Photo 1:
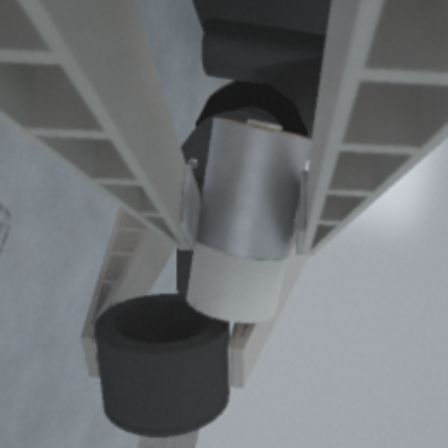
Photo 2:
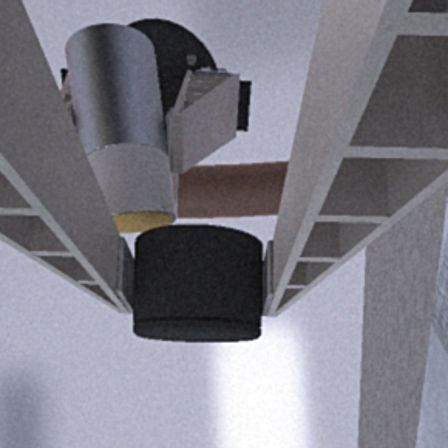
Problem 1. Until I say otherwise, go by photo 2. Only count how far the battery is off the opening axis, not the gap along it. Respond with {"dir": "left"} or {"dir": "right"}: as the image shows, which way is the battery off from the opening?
{"dir": "left"}

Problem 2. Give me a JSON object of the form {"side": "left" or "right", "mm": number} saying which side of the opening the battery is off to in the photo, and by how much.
{"side": "left", "mm": 20}

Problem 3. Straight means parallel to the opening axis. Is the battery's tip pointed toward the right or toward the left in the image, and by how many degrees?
Toward the right, 9°

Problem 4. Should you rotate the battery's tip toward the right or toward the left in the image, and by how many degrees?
Toward the left, 9°

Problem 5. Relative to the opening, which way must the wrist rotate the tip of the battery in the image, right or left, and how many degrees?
Left, 9 degrees

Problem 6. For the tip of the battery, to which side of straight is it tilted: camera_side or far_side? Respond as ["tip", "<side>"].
["tip", "far_side"]

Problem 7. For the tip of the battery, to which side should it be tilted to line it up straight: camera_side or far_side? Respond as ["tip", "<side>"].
["tip", "camera_side"]
